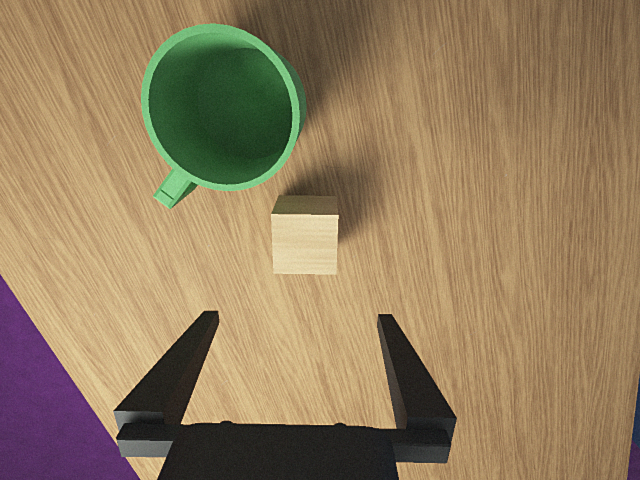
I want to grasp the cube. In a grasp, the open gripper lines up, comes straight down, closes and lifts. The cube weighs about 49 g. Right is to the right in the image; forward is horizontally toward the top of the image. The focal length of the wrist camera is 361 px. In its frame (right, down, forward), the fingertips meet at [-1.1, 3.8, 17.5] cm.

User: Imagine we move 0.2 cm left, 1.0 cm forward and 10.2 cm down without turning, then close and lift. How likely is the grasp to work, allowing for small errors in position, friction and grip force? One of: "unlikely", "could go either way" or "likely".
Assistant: likely

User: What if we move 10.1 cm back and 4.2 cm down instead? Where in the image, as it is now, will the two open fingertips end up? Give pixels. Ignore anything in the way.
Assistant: [250, 400] and [360, 403]

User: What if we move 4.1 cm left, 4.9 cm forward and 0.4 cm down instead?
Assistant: [117, 217] and [291, 220]
